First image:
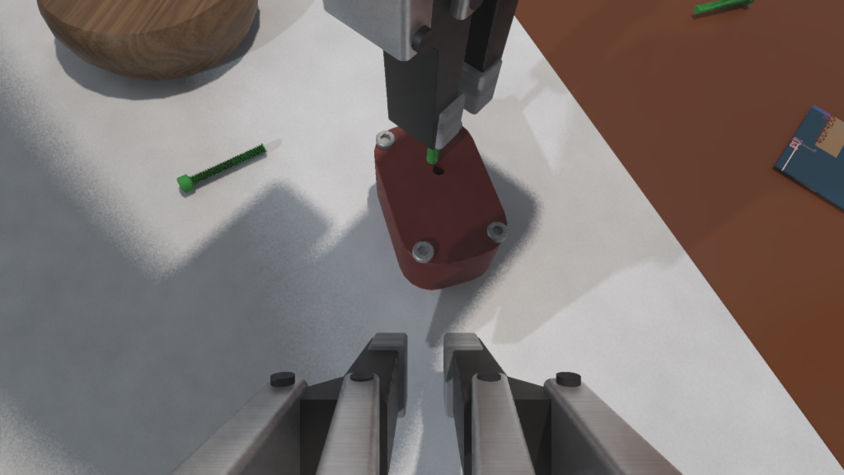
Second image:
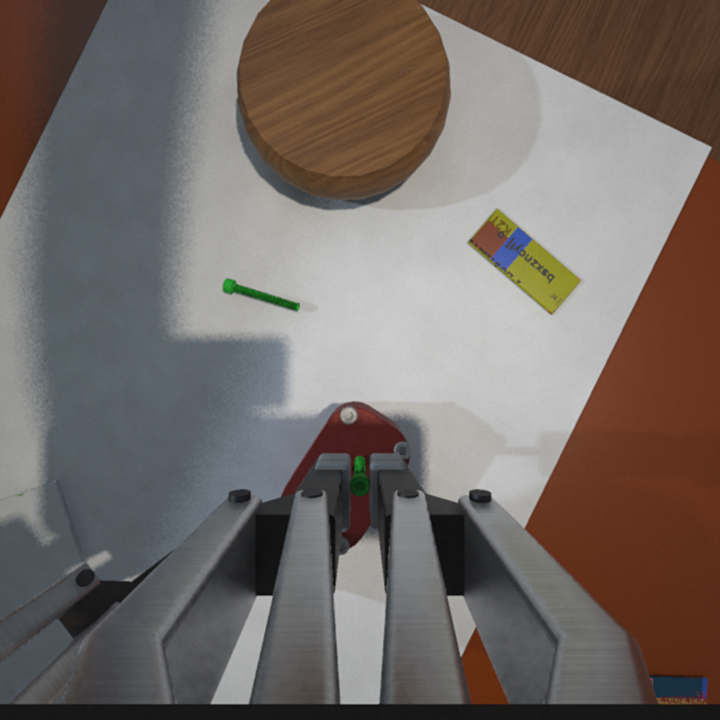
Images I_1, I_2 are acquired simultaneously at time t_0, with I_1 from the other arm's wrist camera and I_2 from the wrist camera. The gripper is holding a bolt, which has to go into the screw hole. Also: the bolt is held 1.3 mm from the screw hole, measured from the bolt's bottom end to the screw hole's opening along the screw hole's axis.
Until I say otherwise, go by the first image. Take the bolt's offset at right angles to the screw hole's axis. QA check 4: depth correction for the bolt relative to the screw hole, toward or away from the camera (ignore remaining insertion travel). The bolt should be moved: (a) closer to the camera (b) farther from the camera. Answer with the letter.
a

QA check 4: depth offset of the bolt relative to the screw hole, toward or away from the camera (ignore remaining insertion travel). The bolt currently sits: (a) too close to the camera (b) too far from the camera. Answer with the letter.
b
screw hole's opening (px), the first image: (439, 169)
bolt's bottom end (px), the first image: (432, 159)
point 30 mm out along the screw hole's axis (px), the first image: (447, 110)
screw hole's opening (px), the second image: (357, 469)
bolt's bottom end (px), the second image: (359, 460)
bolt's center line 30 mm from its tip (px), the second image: (359, 483)
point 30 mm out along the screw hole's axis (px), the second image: (357, 494)
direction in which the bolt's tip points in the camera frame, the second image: [0.00, 0.00, 1.00]
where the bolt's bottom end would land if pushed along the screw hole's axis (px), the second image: (359, 459)
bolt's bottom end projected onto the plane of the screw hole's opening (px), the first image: (431, 161)
